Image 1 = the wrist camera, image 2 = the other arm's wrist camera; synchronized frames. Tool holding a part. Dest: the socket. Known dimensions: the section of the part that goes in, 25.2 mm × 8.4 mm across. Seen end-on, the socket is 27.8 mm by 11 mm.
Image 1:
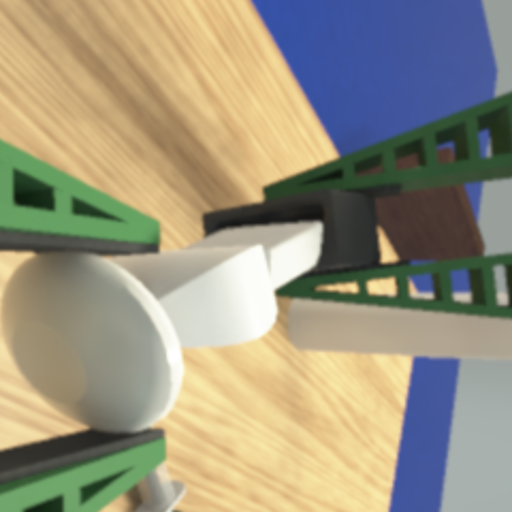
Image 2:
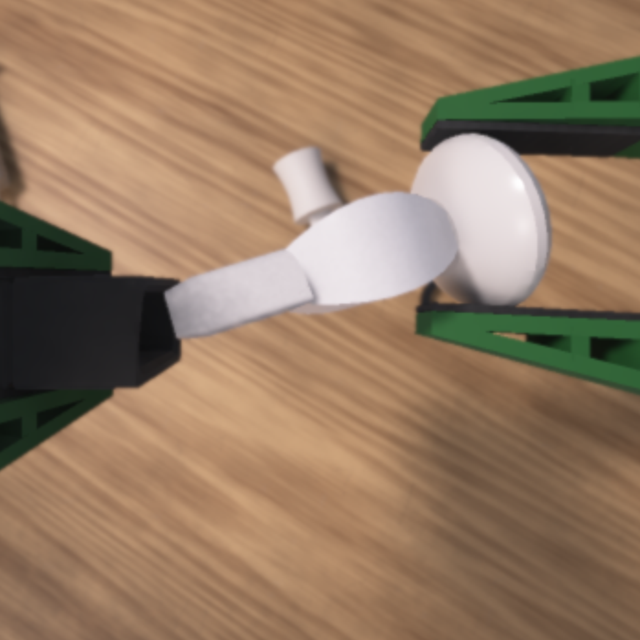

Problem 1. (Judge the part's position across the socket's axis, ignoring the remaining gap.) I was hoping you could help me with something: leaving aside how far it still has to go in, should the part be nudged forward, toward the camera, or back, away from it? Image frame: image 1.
back

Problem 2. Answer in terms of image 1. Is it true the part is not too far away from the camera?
Yes

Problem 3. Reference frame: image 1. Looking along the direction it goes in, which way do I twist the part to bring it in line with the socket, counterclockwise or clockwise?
Twist it 4° counterclockwise.

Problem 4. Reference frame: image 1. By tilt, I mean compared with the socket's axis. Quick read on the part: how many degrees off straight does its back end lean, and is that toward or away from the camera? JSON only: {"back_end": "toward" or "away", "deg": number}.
{"back_end": "away", "deg": 7}

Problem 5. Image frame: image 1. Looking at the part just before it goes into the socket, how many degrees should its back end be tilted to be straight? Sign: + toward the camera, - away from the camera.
+7°

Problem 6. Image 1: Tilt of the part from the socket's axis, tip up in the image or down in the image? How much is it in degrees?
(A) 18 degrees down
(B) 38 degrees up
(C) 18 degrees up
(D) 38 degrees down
C

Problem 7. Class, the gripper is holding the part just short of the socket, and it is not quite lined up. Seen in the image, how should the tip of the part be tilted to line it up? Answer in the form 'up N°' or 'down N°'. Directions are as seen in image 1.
down 18°

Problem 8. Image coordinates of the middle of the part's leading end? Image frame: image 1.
(283, 241)

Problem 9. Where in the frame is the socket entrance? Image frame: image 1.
(266, 238)

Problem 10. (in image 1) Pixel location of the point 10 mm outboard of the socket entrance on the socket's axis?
(239, 237)

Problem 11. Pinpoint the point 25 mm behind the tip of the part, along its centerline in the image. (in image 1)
(199, 284)

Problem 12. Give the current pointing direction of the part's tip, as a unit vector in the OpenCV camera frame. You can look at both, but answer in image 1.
[0.55, -0.37, 0.75]

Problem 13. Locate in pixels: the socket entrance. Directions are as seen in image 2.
(162, 324)

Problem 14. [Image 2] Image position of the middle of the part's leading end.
(174, 317)

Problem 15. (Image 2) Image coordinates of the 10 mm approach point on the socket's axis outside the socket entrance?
(222, 324)

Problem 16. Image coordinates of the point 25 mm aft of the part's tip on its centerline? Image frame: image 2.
(327, 270)

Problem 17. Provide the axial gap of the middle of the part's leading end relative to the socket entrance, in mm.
3.3

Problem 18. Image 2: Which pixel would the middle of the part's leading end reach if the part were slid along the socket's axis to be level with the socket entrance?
(153, 317)

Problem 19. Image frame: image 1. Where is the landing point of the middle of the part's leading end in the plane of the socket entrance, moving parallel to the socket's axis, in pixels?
(291, 241)

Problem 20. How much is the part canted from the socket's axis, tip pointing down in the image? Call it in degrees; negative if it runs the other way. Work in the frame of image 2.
17

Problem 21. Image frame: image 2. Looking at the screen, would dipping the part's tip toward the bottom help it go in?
No

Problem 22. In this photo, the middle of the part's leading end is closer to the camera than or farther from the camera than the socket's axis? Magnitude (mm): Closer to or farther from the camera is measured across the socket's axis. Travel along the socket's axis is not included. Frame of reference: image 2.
6.0 mm closer

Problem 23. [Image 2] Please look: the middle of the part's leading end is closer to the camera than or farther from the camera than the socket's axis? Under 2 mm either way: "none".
closer
